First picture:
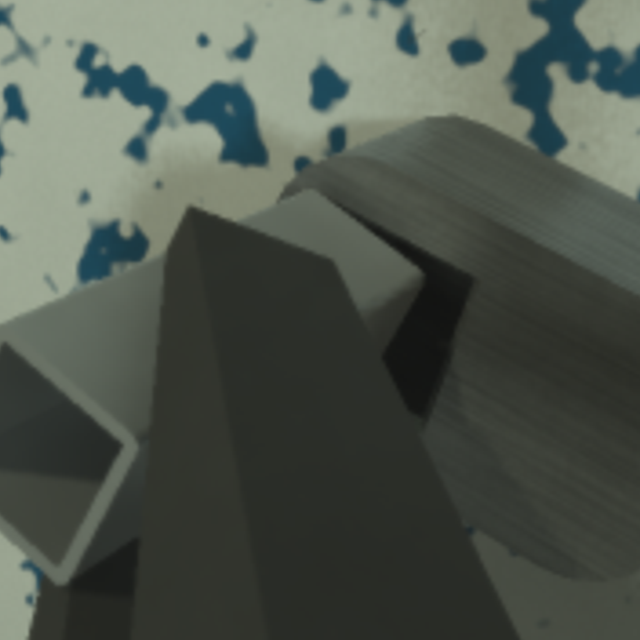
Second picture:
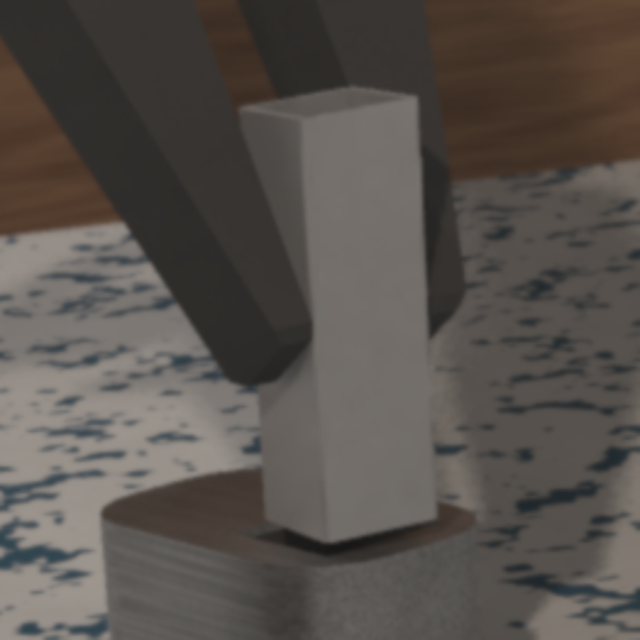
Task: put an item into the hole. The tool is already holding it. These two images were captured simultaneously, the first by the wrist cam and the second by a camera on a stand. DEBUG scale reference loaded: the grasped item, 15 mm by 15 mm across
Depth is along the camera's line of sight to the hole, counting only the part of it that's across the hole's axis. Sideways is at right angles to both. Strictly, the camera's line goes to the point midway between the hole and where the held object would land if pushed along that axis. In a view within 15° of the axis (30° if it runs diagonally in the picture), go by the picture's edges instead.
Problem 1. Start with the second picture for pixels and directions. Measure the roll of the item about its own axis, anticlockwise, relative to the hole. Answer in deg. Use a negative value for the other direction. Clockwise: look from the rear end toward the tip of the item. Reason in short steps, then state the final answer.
Across its tip, its midline runs from (293, 530) to (406, 505)
Matched to the hole, that would run from (300, 532) to (400, 503)
So it's rolled about 9° clockwise
Answer: -9
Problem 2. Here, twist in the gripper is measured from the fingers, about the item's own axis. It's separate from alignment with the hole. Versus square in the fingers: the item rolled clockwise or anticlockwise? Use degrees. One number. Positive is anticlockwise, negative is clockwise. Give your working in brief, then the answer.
Across its tip, its midline runs from (293, 530) to (406, 505)
Square in the fingers, that would run from (293, 530) to (406, 505)
So it's rolled about 0°
Answer: 0
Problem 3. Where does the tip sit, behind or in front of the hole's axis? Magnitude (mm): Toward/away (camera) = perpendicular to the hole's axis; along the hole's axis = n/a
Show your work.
The second picture: tip at (350, 517), hole at (337, 527)
The first picture: tip at (333, 289), hole at (376, 315)
Let g be the gap along the axis, d the offset away from the second picture's camera, and s the offset to the right in the second picture
s ≈ 1.6 mm
In the second picture it looks 1.1 mm out along the axis: 0.96 g + 0.27 d = 1.1
In the first picture it looks -4.3 mm across the axis (down is positive): 1.0 d - 0.07 s = -4.3
Solving: g = 2.3 mm, d = -4.2 mm
Answer: 4.2 mm in front
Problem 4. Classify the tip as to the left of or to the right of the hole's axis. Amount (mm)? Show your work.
Tip at (350, 517), hole at (337, 527)
Gap along the axis ≈ 2.3 mm
Pushed straight in, it lands at (351, 536)
Its miss has a component of 14.0 px to the right
Scale that way ≈ 8.68 px/mm
Offset = 14.0 / 8.68 = 1.6 mm
Answer: 1.6 mm right
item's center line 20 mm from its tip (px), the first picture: (227, 347)
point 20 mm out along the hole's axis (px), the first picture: (274, 376)
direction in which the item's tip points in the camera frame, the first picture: [0.49, -0.11, 0.86]
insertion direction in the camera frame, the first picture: [0.49, -0.11, 0.86]
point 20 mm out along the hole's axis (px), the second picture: (327, 363)
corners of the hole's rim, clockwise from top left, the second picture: (243, 532), (345, 503), (432, 523), (328, 554)
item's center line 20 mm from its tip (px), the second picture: (341, 351)
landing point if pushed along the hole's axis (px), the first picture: (344, 283)
